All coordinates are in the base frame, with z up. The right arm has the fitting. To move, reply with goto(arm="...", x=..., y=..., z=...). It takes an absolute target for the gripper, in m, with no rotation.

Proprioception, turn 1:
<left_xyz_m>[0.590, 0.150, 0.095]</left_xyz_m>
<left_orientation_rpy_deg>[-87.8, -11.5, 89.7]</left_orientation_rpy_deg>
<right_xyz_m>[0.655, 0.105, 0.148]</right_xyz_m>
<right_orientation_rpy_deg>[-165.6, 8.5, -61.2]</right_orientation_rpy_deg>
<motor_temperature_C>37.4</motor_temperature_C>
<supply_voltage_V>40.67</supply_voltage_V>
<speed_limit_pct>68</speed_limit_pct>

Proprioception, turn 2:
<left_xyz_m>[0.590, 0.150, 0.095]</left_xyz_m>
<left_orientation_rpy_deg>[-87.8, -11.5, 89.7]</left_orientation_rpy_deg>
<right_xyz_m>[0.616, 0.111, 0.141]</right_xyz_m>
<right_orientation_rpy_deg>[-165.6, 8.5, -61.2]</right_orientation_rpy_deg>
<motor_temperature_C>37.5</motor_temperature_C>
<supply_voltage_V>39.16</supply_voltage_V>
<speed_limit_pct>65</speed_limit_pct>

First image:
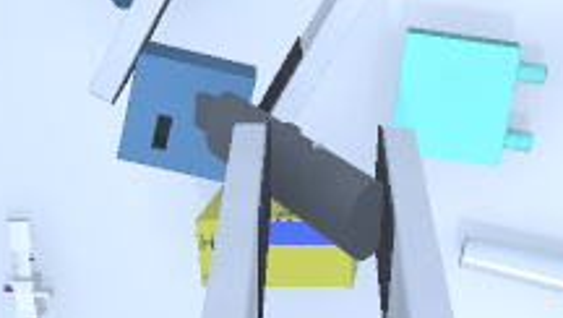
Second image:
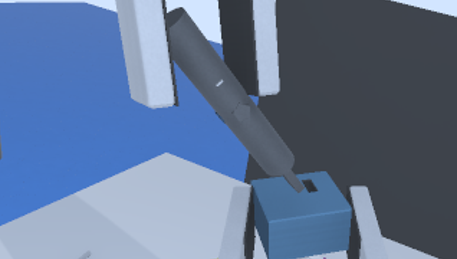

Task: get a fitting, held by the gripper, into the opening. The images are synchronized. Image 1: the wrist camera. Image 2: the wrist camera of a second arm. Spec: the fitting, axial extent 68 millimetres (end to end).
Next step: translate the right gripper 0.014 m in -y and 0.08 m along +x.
goto(arm="right", x=0.696, y=0.097, z=0.141)
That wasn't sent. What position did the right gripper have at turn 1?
[0.655, 0.105, 0.148]
